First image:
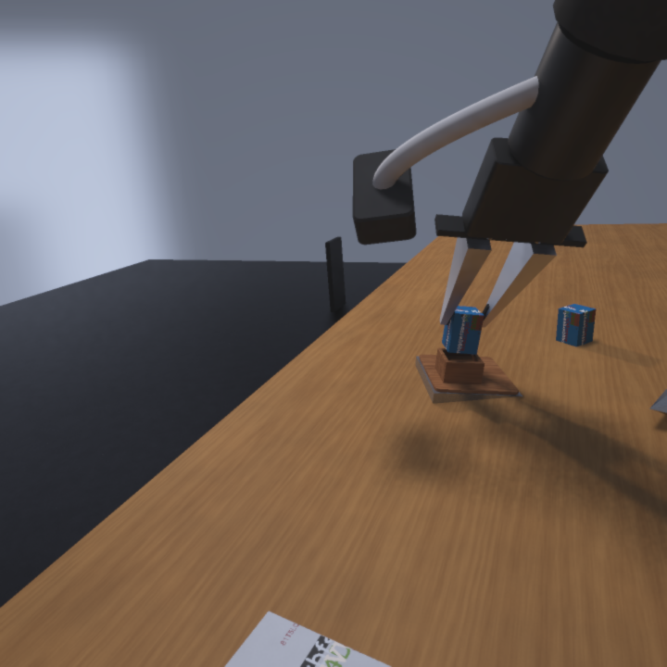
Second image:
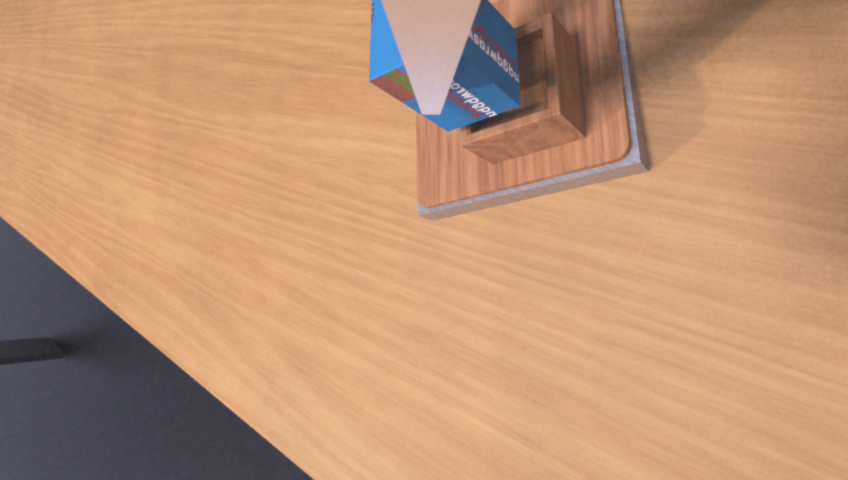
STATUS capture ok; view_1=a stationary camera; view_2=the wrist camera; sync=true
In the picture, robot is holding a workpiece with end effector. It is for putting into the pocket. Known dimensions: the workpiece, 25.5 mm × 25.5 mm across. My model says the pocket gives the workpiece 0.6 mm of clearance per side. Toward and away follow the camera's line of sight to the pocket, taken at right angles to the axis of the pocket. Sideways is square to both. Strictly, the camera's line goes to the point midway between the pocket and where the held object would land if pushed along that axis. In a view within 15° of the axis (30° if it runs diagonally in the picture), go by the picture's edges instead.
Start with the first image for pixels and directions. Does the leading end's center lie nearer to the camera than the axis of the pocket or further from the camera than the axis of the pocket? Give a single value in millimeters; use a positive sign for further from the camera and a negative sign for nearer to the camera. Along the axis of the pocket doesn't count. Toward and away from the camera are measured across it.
5
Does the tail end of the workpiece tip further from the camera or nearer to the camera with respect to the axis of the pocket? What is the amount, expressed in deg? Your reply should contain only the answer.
1° further
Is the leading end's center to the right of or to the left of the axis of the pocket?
left
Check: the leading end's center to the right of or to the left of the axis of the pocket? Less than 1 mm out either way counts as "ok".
left
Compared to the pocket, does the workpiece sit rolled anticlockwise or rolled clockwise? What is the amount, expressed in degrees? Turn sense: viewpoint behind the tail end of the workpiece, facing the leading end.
0°
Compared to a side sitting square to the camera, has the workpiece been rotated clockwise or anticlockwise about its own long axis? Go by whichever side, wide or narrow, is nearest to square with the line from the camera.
anticlockwise
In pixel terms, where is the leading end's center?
[458, 348]
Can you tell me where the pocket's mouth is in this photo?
[460, 355]
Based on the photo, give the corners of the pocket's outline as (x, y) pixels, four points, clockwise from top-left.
[442, 349], [471, 350], [479, 361], [449, 360]
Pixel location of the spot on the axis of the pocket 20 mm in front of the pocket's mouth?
[463, 334]
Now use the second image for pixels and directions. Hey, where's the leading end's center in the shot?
[481, 82]
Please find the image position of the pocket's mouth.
[504, 80]
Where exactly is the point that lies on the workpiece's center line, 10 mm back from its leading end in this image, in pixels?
[463, 67]
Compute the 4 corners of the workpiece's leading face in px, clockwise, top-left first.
[447, 62], [516, 30], [520, 106], [448, 132]
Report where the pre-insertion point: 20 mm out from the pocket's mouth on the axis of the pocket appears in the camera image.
[468, 49]
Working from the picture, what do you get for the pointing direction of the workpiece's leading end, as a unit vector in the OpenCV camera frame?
[0.61, 0.22, 0.76]
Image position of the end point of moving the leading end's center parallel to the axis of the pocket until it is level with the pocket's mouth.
[488, 88]
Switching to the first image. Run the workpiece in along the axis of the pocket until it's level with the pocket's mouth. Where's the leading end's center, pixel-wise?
[458, 352]
